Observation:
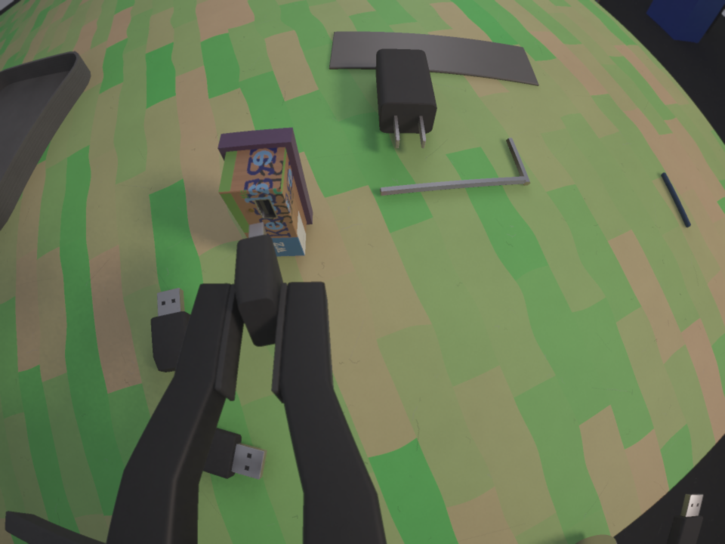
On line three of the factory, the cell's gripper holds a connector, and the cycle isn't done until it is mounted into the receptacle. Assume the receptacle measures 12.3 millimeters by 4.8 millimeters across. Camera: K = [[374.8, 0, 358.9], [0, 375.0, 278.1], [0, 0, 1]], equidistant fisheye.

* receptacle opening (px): (266, 209)
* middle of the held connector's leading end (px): (260, 239)
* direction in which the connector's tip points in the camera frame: [-0.21, -0.63, 0.75]
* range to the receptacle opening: 12.9 cm
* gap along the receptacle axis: 0.015 m
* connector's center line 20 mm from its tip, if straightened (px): (255, 303)
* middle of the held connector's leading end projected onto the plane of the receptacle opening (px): (265, 197)
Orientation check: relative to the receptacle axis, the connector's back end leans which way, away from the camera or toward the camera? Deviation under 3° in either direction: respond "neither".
toward
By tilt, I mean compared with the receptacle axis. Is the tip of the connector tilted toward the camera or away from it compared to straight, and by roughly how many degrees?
Away from the camera, 33°
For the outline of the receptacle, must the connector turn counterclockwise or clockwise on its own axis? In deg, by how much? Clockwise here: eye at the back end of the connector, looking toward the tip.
0°
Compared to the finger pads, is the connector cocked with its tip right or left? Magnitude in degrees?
12° left
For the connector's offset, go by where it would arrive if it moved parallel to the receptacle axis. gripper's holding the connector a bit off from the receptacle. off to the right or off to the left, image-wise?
to the left
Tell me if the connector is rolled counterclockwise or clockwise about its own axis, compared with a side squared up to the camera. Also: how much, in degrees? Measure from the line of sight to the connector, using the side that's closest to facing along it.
13° counterclockwise
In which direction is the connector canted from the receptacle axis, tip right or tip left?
left
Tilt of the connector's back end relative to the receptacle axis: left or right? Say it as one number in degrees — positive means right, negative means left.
3
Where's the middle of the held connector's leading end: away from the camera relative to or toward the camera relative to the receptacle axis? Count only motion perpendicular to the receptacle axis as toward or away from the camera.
toward
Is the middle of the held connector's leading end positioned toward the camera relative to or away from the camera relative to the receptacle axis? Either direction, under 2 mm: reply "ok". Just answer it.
toward
